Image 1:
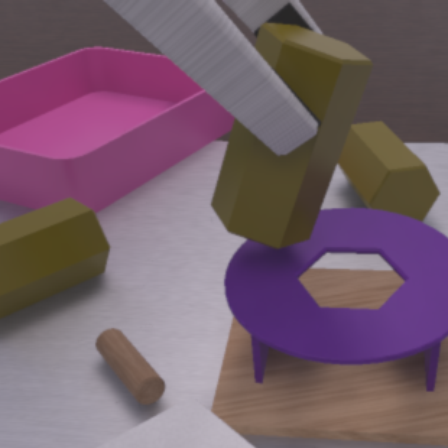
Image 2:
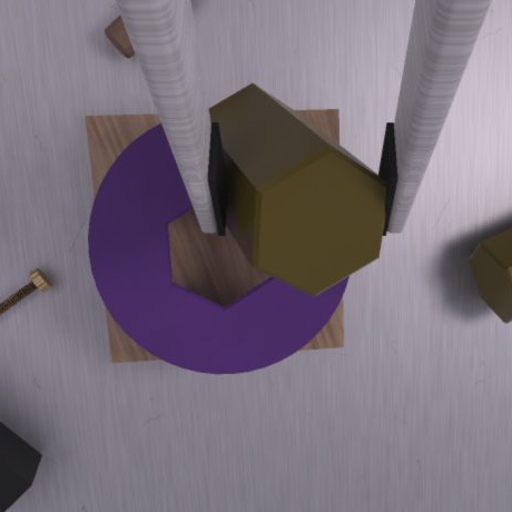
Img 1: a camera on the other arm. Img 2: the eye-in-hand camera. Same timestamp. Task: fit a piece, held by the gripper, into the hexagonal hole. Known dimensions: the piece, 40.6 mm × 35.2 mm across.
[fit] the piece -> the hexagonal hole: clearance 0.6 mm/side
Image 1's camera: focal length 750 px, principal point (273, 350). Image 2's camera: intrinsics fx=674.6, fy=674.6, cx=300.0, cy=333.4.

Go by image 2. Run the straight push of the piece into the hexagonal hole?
No. Swing the piece's rear end 12° to the left and 18° toward the top of the picture, pivoting on its leading end. Twist it 3° anticlockwise, as seen from its rear end. Shift the piece 10.1 mm to the left and 36.7 mm toward the bottom of the picture. Then guide it straight in.
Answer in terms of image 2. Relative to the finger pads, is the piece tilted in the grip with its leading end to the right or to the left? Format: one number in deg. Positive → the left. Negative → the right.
19
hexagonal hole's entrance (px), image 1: (351, 276)
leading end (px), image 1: (259, 225)
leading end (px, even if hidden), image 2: (248, 145)
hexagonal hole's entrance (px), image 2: (220, 251)
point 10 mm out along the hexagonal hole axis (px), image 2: (221, 254)
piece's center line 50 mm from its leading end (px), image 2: (297, 199)
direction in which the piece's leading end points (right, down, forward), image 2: [-0.33, -0.51, 0.79]
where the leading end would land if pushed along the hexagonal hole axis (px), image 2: (246, 147)
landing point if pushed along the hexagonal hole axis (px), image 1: (261, 256)
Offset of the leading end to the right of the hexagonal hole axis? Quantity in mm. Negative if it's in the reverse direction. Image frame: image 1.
-35.0
